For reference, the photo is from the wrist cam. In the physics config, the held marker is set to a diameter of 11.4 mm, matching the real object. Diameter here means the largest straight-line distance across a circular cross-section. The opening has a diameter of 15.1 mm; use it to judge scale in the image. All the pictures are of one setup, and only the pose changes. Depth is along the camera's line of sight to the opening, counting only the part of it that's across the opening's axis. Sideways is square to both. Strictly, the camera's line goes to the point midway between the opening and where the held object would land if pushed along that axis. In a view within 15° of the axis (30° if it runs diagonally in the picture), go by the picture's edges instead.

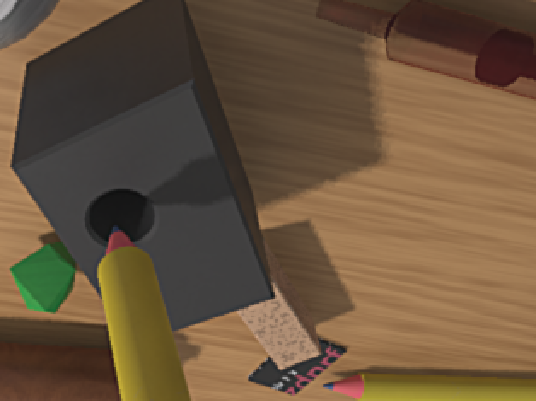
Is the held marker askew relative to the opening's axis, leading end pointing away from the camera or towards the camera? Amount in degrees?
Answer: away, 3.8 deg
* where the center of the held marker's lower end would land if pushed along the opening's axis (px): (115, 210)

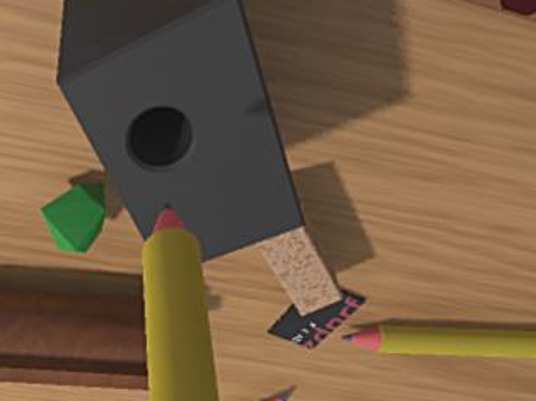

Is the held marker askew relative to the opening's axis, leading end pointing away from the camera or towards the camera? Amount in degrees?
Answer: 0.0 deg
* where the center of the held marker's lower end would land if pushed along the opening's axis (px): (161, 140)

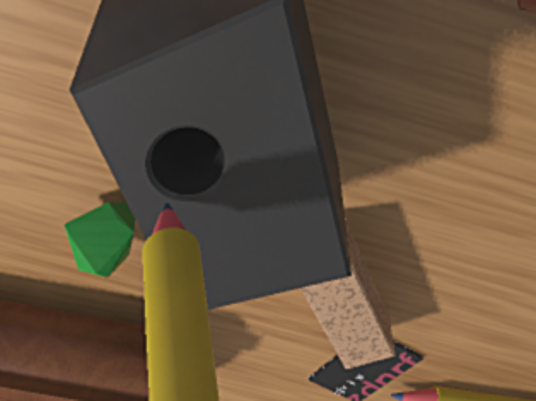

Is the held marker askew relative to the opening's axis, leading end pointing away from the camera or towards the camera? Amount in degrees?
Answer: 0.0 deg
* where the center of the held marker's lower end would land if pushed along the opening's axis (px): (167, 198)

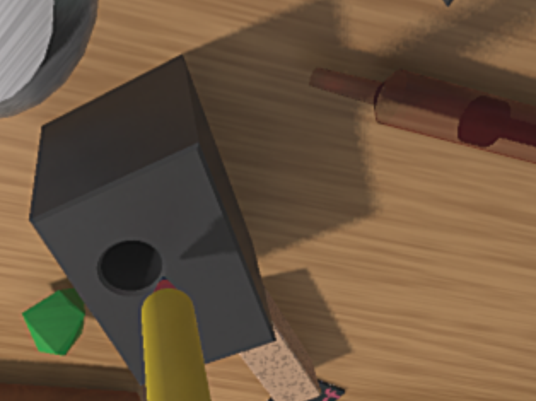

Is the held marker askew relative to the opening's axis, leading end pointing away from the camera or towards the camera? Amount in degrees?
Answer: away, 10.0 deg
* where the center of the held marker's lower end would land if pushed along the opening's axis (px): (162, 263)

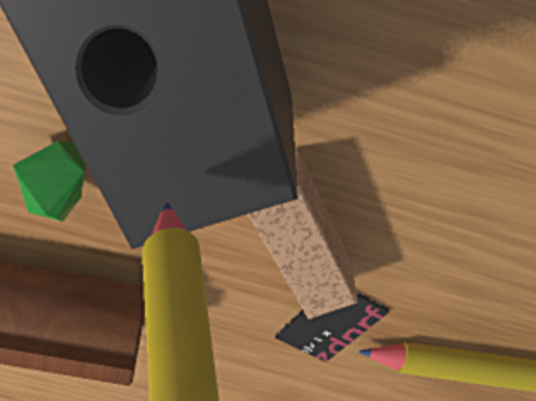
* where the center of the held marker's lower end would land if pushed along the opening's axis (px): (170, 178)

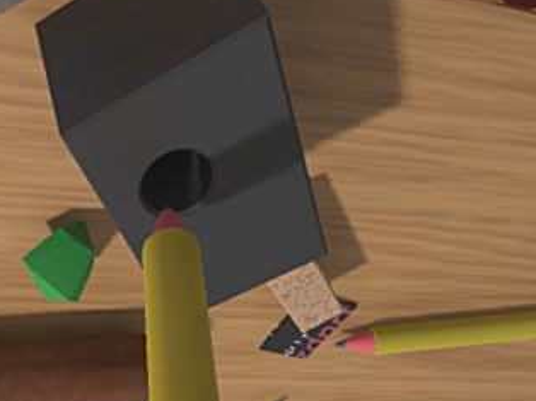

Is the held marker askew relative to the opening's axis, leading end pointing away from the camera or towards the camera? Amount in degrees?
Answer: away, 4.4 deg
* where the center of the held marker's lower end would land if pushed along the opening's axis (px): (166, 204)

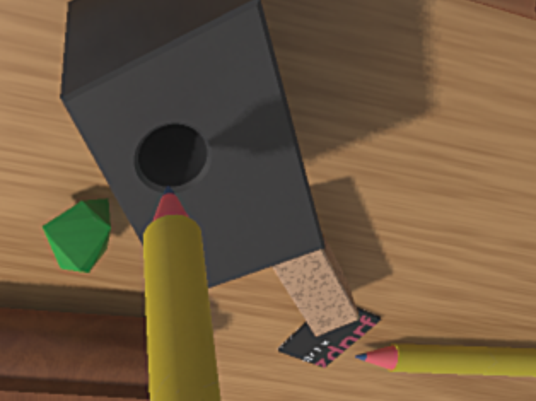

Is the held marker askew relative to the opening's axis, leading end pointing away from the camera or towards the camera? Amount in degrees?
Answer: towards, 3.0 deg
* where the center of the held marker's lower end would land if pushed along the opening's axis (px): (165, 157)

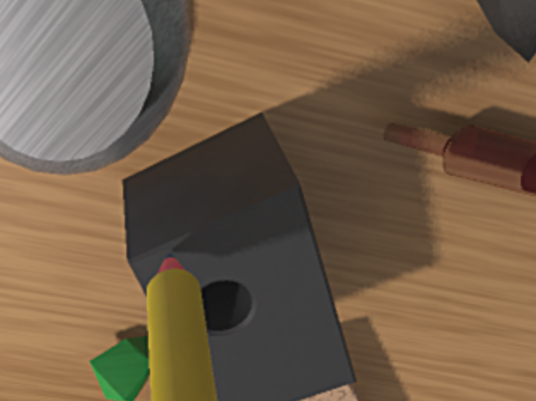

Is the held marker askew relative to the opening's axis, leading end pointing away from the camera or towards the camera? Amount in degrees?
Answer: towards, 0.7 deg
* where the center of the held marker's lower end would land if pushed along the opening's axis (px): (169, 251)
